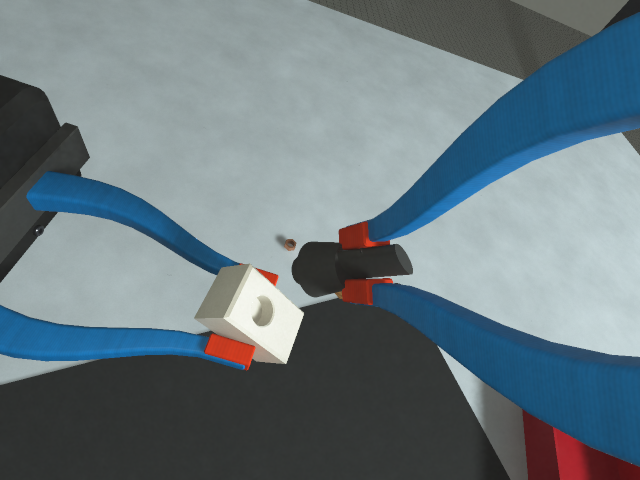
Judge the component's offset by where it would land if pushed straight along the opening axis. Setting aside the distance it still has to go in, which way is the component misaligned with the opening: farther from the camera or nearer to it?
Farther
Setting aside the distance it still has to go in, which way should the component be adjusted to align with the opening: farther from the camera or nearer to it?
Nearer
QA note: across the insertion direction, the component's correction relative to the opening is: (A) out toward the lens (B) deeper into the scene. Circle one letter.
A
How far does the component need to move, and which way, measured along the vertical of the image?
13 mm toward the bottom
